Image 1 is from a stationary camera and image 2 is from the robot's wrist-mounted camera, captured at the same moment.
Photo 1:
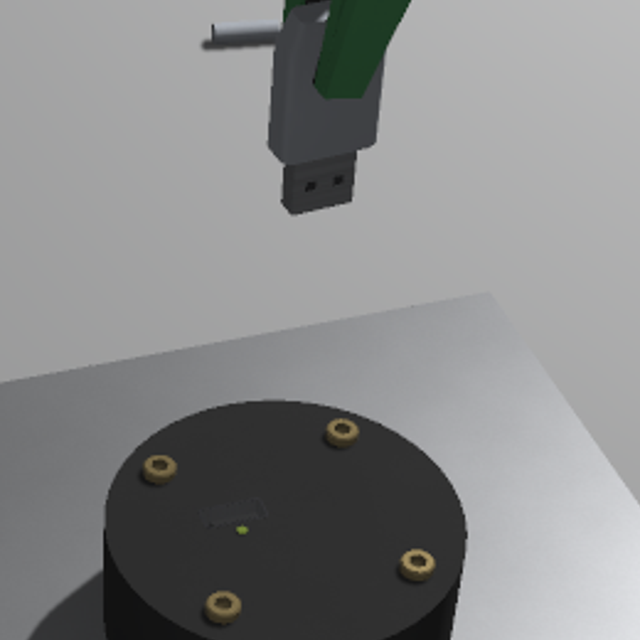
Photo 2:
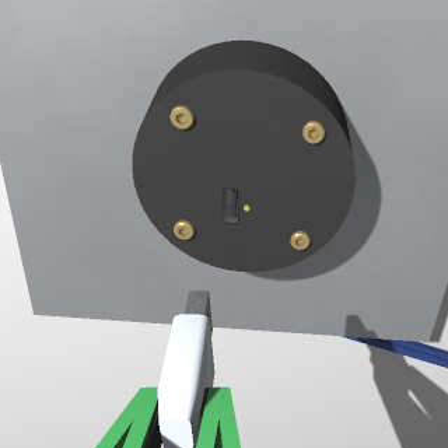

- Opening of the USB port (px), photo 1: (233, 513)
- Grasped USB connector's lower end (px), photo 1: (316, 202)
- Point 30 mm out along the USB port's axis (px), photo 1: (240, 398)
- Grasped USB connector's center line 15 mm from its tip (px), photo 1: (322, 131)
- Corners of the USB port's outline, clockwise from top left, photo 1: (199, 511), (258, 498), (267, 515), (207, 527)
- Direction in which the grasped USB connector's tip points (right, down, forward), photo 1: [-0.01, 0.74, 0.67]
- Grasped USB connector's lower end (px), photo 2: (201, 310)
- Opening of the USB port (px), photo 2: (230, 206)
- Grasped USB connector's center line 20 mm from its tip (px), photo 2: (190, 371)
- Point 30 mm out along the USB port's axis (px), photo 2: (223, 257)
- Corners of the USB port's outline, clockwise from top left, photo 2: (224, 188), (239, 190), (237, 223), (223, 221)
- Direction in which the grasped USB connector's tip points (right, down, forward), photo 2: [-0.06, -0.65, 0.76]
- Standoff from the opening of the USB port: 70.8 mm
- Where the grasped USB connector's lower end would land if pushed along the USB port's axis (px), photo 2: (225, 170)
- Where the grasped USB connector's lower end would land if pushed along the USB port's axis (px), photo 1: (290, 493)
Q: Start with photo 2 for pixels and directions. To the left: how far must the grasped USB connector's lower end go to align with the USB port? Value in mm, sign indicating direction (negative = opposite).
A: -3.5
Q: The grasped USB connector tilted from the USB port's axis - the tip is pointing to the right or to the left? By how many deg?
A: 0 degrees
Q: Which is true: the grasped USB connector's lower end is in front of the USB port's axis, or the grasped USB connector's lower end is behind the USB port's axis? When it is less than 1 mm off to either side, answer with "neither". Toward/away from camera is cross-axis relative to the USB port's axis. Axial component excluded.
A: In front
